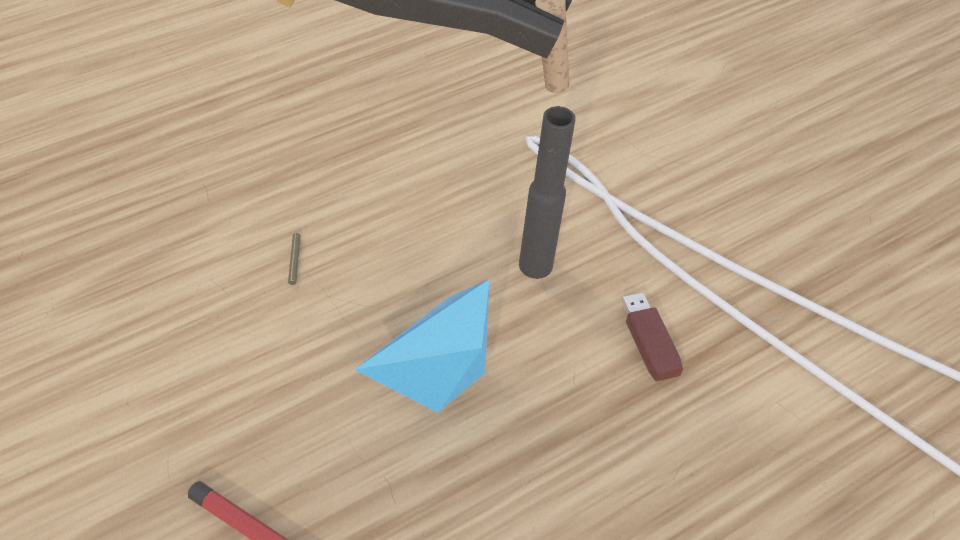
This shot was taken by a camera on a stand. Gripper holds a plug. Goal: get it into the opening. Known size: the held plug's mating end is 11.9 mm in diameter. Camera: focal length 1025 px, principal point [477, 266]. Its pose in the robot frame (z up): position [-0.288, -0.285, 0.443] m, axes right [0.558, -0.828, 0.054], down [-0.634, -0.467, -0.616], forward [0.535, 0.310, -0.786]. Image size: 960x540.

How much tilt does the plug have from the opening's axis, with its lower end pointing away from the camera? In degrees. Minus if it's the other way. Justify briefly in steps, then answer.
If it were straight, the plug would be seen about 49° from end-on
It's seen about 51° from end-on
Its tail end leans 51 - 49 = 2° away from the camera, so its lower end points towards the camera
Answer: -2
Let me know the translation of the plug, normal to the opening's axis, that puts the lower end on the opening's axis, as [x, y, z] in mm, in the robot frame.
[-2.4, -4.7, 0.0]
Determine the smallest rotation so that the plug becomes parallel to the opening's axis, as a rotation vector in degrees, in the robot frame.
[10, 3, 0]
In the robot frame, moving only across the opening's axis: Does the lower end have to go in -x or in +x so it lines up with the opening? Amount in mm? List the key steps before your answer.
Move right ≈ 3.3 mm, along [0.42, -0.91, 0.00]
Move away from the camera ≈ -4.2 mm, along [0.91, 0.42, 0.00]
x: 3.3 × 0.42 + -4.2 × 0.91 = -2.4 mm
Answer: -x, 2.4 mm
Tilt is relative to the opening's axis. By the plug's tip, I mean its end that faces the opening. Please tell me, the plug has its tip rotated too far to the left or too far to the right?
Too far to the right.
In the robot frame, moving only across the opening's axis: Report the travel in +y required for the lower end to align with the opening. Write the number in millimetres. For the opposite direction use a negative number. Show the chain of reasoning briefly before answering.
Move right ≈ 3.3 mm, along [0.42, -0.91, 0.00]
Move away from the camera ≈ -4.2 mm, along [0.91, 0.42, 0.00]
y: 3.3 × -0.91 + -4.2 × 0.42 = -4.8 mm
Answer: -4.8
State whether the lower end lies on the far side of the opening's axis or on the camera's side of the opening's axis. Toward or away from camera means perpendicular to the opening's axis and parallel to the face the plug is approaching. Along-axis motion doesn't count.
Far side
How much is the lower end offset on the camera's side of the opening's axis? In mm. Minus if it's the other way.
-4.2
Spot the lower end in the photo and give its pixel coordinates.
[557, 84]
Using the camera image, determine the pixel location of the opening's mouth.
[559, 116]
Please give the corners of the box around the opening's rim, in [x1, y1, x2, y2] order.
[546, 107, 572, 126]
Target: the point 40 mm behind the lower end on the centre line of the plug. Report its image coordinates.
[551, 11]
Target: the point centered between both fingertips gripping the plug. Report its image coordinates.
[561, 23]
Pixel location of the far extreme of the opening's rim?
[560, 107]
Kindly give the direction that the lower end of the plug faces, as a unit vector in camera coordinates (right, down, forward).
[0.13, 0.65, 0.75]
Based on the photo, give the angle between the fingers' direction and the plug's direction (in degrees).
64°
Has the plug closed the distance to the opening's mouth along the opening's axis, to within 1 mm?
No
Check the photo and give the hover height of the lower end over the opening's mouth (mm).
15.4 mm
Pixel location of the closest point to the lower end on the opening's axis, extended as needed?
[563, 92]
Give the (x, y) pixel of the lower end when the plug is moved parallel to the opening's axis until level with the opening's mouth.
[553, 109]
